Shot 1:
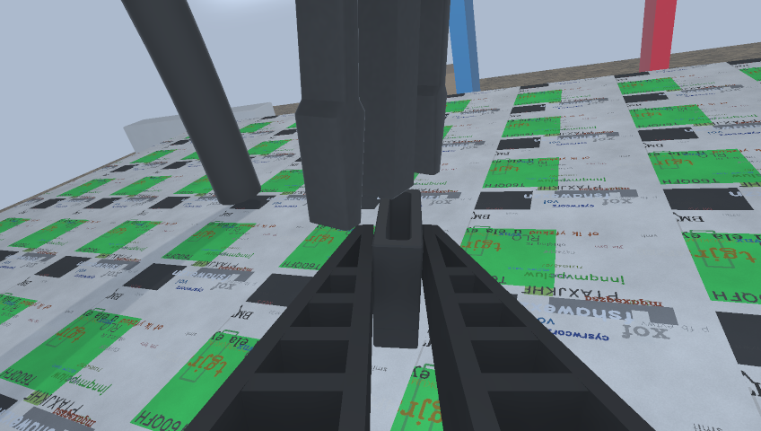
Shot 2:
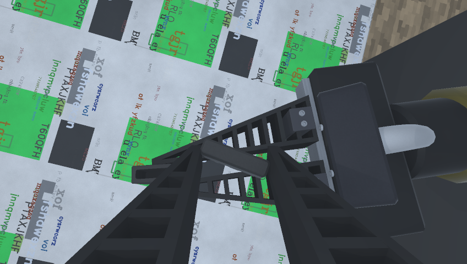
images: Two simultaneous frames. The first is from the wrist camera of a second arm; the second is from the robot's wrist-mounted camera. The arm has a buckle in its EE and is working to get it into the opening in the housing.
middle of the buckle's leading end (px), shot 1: (386, 191)
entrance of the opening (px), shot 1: (399, 213)
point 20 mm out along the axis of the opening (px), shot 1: (401, 142)
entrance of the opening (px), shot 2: (157, 173)
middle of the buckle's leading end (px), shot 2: (235, 165)
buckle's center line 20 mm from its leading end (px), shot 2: (235, 161)
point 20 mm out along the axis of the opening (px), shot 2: (149, 170)
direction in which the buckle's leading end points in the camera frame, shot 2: [0.02, 0.22, 0.97]
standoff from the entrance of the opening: 28.9 mm
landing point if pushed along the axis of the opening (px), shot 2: (232, 169)
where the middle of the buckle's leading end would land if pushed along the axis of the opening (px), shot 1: (385, 360)

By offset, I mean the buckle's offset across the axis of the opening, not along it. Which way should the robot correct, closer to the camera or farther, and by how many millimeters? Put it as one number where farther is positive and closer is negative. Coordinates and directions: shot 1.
+52.9 mm

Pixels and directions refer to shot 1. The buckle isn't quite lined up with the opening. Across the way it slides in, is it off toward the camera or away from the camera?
toward

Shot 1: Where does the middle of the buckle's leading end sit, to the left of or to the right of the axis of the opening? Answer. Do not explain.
left

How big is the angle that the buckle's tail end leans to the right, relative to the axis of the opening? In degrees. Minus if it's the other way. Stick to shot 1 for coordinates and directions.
0

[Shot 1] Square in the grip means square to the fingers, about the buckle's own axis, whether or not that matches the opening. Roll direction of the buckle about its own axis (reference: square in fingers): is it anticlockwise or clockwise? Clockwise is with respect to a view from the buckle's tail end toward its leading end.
clockwise

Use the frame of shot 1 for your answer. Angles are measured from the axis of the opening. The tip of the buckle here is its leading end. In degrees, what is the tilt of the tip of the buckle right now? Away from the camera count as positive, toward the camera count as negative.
-5°

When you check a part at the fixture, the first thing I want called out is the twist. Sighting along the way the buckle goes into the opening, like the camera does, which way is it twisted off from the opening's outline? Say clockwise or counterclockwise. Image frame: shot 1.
clockwise
